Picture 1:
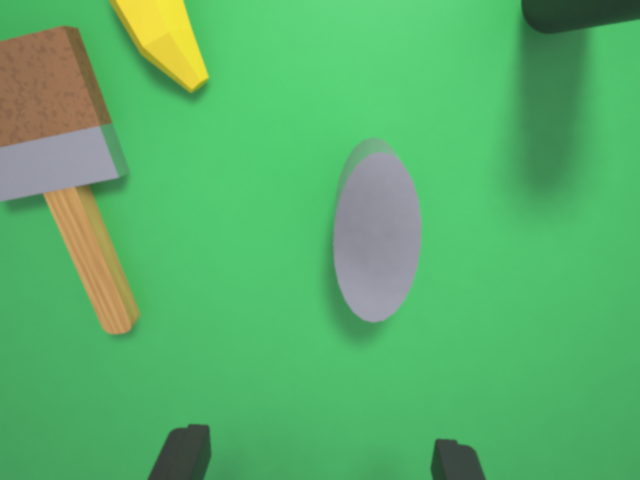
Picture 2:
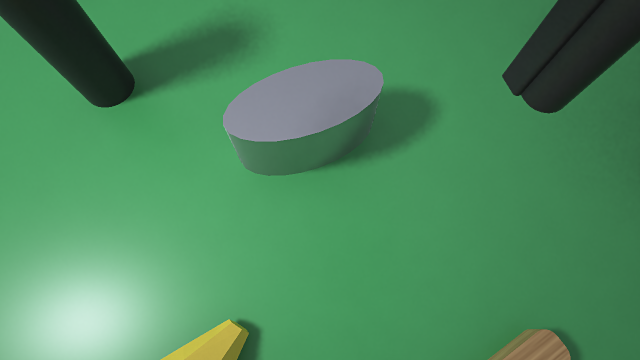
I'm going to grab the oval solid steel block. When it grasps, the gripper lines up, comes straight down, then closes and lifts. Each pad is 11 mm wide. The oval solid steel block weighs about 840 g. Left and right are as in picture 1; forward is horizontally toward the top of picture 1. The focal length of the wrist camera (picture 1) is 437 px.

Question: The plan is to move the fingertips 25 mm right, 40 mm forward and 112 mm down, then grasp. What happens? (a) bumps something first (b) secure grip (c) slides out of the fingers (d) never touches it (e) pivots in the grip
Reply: b

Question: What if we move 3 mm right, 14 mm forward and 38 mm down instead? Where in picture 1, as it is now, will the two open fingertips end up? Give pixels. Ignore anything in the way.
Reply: (240, 338) and (423, 348)

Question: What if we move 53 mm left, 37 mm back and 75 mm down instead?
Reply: (156, 378) and (294, 386)
